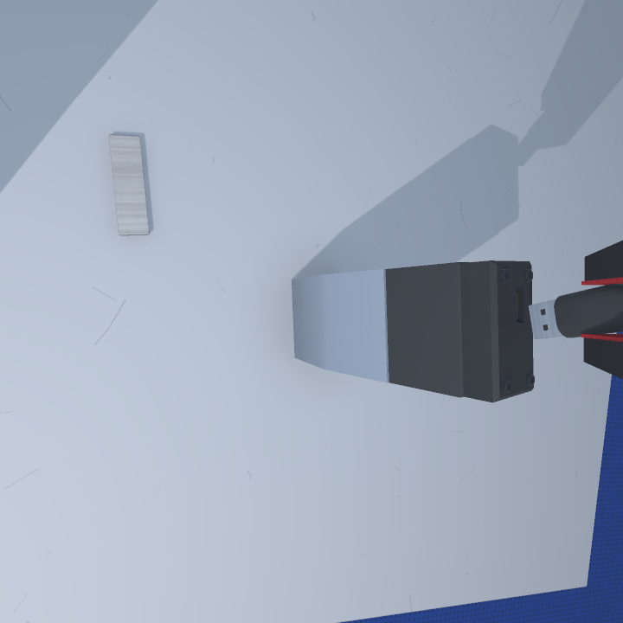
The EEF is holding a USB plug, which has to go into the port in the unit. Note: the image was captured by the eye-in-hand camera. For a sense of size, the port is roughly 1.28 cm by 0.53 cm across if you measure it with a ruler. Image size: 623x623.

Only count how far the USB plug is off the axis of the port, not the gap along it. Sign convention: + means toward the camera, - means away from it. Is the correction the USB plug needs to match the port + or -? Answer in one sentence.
The correction is -.
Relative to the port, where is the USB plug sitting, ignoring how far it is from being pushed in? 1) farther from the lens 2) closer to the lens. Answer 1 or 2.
2
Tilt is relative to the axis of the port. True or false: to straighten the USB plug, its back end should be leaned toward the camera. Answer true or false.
false
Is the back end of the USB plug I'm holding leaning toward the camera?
Yes.
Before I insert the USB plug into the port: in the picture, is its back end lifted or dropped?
Lifted
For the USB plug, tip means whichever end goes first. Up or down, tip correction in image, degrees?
Up 10.3°
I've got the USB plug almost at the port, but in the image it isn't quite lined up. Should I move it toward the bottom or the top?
top
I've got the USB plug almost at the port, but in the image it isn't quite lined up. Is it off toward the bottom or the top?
bottom
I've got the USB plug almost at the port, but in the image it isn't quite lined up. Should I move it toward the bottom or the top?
top
